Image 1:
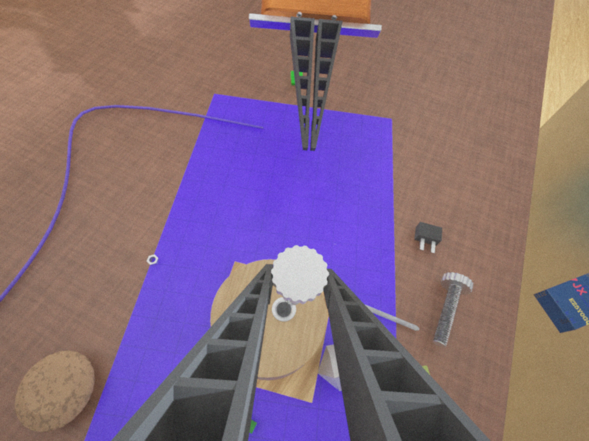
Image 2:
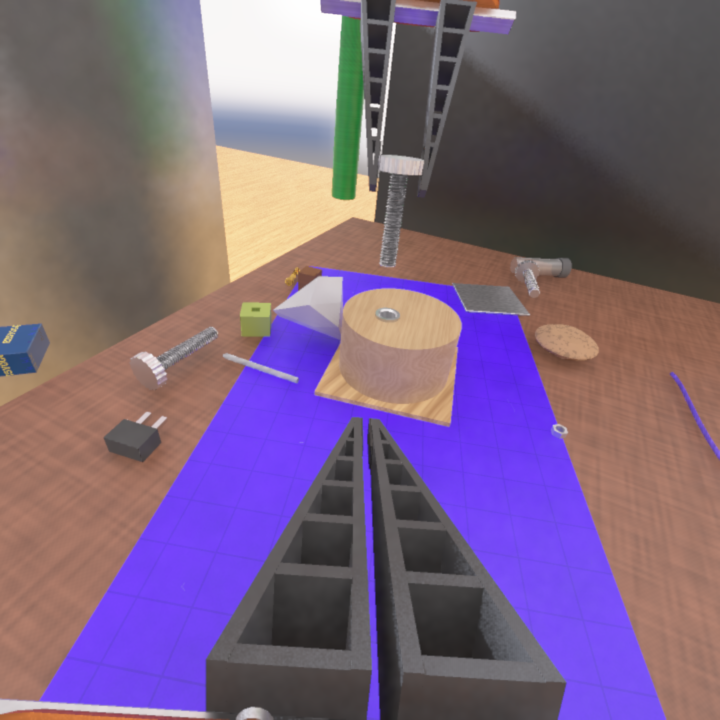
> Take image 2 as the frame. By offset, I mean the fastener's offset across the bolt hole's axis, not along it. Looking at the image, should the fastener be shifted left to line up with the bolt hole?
No
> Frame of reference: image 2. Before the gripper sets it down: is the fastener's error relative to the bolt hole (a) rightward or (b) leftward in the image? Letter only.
b
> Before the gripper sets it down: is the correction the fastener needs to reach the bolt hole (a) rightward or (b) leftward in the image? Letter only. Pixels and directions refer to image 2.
a
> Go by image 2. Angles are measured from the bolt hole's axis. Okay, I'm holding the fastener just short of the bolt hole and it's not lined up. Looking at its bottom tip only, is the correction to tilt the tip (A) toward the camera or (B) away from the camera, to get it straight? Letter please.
B
